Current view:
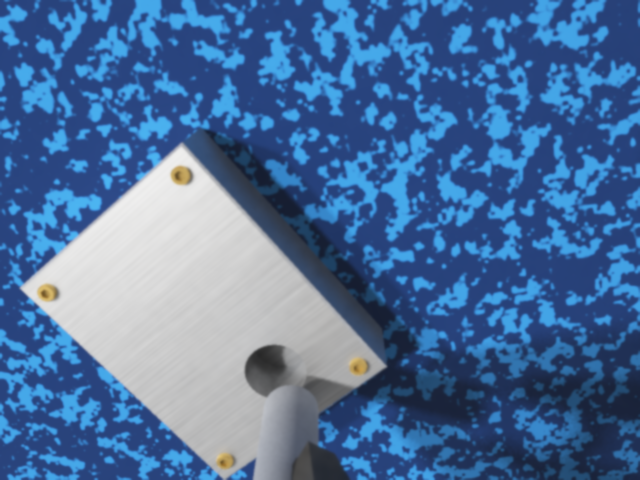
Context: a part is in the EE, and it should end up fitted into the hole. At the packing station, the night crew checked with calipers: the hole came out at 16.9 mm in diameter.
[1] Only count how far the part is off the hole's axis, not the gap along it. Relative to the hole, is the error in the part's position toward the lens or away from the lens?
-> Away from the lens
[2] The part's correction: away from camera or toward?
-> Toward the camera.
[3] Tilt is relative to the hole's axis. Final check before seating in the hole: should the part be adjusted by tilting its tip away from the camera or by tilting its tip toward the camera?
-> It should be adjusted by tilting its tip 3.5° toward the camera.
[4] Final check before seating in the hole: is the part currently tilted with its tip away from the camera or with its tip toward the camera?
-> It is tilted with its tip 3.5° away from the camera.
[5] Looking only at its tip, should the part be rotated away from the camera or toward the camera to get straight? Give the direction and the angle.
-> Toward the camera, 3.5°
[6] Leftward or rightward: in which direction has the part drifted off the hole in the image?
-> Rightward
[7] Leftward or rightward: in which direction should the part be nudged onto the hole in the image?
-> Leftward
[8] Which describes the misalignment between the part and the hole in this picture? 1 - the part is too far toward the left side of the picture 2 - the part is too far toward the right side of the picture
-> 2
